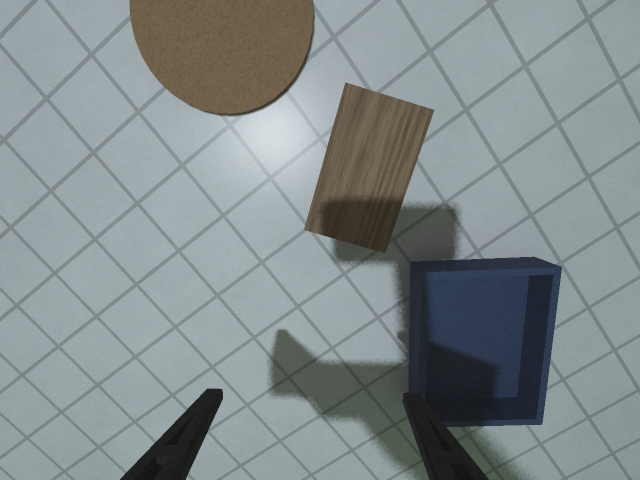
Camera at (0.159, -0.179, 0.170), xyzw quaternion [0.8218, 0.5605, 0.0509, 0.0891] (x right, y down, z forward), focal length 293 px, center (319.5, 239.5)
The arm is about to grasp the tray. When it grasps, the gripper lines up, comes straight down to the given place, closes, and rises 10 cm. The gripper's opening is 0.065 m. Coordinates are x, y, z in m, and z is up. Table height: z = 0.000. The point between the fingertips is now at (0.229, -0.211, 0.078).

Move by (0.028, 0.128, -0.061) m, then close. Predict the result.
It's held firmly, and lifts cleanly.

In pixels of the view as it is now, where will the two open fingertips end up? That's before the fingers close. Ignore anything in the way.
(494, 282) and (615, 284)

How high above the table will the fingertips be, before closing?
0.016 m

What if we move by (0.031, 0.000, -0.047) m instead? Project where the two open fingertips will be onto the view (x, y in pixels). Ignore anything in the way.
(276, 378) and (398, 381)

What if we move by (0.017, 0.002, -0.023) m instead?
(260, 385) and (405, 388)

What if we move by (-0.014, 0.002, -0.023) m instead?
(231, 326) and (383, 329)

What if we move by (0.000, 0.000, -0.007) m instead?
(228, 381) and (397, 385)

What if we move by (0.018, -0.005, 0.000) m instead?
(230, 436) and (404, 441)

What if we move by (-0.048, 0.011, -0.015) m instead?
(208, 254) and (380, 257)

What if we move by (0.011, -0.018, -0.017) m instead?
(210, 398) and (360, 401)

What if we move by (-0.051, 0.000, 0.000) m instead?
(157, 267) and (353, 270)
